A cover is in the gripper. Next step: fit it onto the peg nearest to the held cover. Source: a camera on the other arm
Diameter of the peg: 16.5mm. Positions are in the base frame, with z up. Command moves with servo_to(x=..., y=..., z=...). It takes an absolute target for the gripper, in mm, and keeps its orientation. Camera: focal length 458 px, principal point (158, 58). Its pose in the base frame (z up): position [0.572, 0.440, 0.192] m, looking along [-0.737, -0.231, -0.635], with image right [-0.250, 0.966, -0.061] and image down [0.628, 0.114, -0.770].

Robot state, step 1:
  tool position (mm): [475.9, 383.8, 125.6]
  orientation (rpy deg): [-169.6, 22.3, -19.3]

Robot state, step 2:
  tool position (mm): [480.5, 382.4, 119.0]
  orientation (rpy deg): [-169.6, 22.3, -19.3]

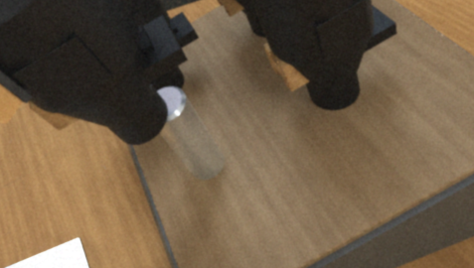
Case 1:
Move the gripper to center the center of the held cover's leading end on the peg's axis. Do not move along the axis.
servo_to(x=471.6, y=387.2, z=122.5)
